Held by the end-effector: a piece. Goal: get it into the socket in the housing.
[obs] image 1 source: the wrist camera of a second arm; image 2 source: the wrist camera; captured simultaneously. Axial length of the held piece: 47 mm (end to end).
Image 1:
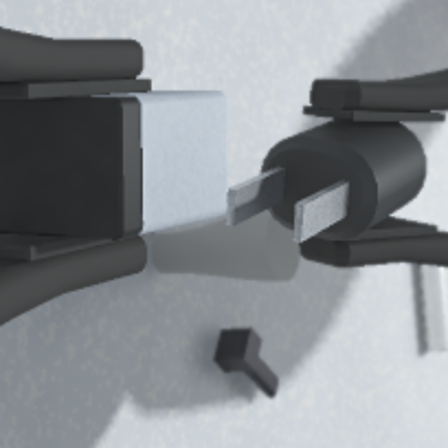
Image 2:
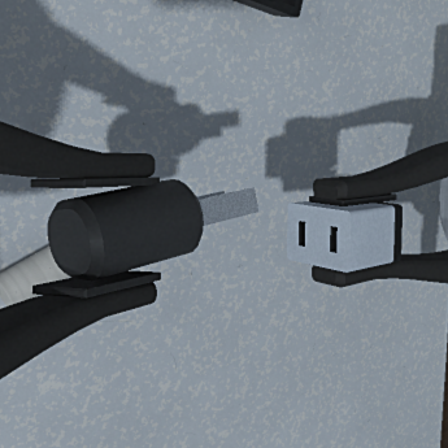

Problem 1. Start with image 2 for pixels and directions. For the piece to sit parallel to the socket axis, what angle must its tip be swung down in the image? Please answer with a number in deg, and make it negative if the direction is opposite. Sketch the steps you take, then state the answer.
Tip at (240, 201)
30 mm back along its center line: (138, 225)
If it were straight, that would be at (139, 211)
The difference has a component of 13.5 px down in the image
At about 4.35 px/mm, that's 13.5 / 4.35 = 3.1 mm
Its back end leans asin(3.1 / 30) = 6° that way, so its tip points up in the image
Answer: 6
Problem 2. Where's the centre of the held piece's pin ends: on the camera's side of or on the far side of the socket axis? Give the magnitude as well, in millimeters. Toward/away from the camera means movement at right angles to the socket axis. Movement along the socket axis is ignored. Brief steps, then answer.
Image 2: tip at (240, 201), socket at (317, 236)
Image 1: tip at (263, 215), socket at (150, 151)
Let g be the gap along the axis, d the offset away from image 2's camera, and s the offset downward in image 2
s ≈ -12.4 mm
In image 2 it looks 18.3 mm out along the axis: 0.7 g + 0.71 d + 0.03 s = 18.3
In image 1 it looks 16.8 mm out along the axis: 0.58 g - 0.77 d + 0.27 s = 16.8
Solving: g = 30.2 mm, d = -3.4 mm
Answer: 3.4 mm to the camera's side
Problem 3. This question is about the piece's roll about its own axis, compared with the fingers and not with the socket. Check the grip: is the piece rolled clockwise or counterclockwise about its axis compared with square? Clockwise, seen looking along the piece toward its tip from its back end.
counterclockwise
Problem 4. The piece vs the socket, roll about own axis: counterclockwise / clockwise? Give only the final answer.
counterclockwise
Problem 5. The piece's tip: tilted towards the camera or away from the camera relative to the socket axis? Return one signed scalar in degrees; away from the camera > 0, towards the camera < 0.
-3
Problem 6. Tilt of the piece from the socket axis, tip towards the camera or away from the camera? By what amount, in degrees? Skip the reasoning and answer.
3 degrees towards
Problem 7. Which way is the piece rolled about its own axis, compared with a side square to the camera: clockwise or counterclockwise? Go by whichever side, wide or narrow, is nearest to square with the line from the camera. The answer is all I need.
clockwise
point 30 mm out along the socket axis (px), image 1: (256, 137)
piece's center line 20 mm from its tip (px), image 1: (315, 189)
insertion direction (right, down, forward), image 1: [-0.41, 0.01, -0.91]
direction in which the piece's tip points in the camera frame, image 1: [-0.39, 0.12, -0.91]
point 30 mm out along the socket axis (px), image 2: (238, 249)
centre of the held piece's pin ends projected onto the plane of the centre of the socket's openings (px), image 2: (320, 193)
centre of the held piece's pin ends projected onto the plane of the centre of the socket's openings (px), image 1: (157, 241)
